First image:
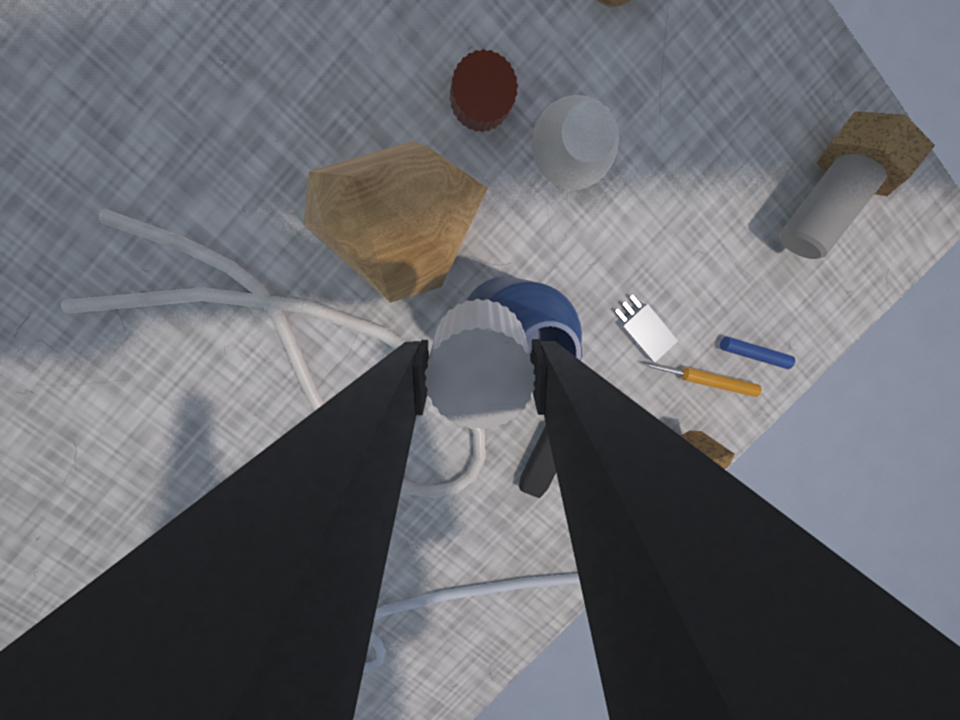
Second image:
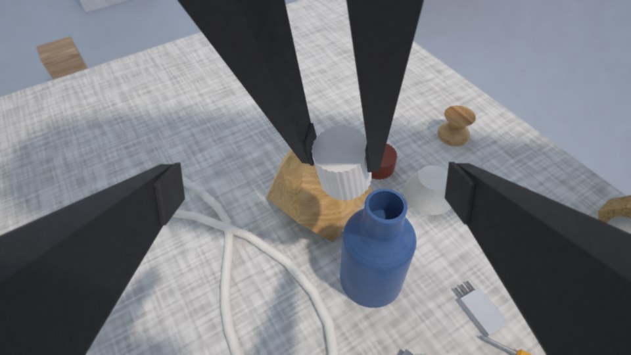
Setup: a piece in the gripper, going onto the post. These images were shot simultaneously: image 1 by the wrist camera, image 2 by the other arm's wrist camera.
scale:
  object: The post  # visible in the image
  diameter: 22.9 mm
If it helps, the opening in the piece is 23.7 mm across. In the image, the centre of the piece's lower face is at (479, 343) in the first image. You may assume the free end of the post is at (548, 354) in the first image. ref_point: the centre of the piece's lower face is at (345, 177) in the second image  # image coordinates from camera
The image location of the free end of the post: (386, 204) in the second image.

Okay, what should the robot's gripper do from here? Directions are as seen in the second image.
Swing the piece's rear end 7.0 degrees right and 9.0 degrees to the far side, pivoting on its leading end. Move the piece 23 mm right and 8 mm to the near side. Then slide it straight on.
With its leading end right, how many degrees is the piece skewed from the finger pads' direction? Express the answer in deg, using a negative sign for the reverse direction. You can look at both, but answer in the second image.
0.0
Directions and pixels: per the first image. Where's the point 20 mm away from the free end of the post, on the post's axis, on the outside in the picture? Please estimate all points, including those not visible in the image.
(566, 367)
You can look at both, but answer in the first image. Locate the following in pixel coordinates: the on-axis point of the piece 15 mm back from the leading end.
(480, 361)
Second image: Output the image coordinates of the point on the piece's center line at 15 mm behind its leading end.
(342, 162)
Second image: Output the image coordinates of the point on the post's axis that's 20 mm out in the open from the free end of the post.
(390, 181)
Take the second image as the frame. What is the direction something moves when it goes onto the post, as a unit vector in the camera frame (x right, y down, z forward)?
[0.02, 0.62, 0.78]
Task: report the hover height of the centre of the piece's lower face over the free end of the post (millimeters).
9
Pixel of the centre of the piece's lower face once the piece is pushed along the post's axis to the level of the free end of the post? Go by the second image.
(345, 188)
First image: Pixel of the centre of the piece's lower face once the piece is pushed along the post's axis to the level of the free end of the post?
(476, 338)
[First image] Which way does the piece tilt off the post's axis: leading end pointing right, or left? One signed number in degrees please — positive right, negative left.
6.2
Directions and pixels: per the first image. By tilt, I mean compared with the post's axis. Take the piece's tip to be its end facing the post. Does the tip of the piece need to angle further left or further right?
Further left
